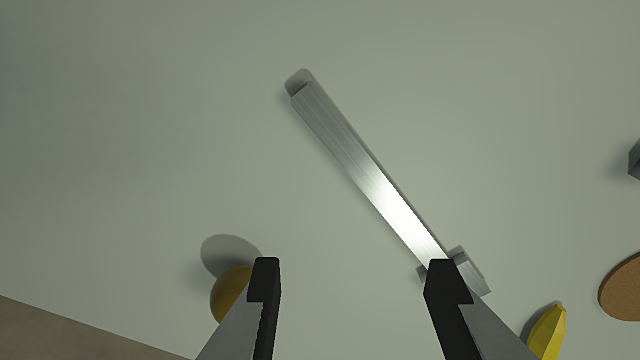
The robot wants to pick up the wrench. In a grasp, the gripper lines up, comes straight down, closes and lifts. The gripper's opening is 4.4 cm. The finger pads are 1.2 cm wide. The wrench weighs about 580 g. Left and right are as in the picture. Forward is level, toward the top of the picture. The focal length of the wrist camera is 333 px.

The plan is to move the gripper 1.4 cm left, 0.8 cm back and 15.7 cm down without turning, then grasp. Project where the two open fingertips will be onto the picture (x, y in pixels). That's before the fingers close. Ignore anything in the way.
(285, 128) and (345, 128)

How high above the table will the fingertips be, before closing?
0.5 cm

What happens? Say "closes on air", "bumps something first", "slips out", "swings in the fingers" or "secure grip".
bumps something first

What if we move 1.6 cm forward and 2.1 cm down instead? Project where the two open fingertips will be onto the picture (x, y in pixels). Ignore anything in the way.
(284, 194) and (415, 195)

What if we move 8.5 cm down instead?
(298, 159) and (381, 159)

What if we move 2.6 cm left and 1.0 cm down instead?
(204, 253) and (338, 254)

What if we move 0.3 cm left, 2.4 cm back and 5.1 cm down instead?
(288, 235) and (381, 236)

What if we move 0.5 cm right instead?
(296, 276) and (441, 277)
